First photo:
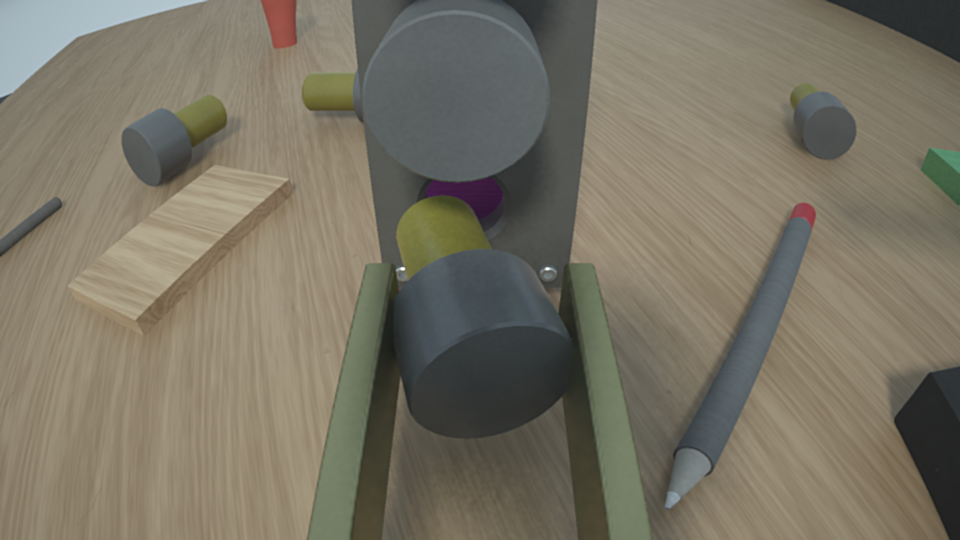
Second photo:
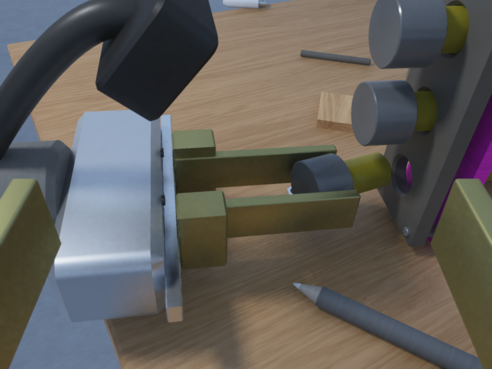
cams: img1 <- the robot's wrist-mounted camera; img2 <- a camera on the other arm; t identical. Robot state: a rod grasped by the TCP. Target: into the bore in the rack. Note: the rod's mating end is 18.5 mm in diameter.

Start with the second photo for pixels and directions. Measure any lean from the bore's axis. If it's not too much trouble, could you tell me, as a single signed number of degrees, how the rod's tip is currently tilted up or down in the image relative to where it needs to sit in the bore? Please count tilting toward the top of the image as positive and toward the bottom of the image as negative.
+10°
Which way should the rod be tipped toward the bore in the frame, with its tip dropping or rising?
dropping
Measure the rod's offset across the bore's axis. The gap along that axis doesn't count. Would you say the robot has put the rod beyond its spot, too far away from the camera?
Yes
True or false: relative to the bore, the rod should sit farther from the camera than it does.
False
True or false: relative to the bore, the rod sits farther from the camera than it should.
True
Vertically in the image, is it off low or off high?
High
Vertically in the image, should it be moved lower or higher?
Lower
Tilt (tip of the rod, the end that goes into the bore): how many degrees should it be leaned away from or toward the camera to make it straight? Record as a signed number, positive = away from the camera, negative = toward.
-12°
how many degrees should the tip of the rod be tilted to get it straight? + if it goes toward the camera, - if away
+12°
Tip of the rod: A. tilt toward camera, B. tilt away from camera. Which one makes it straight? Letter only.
A
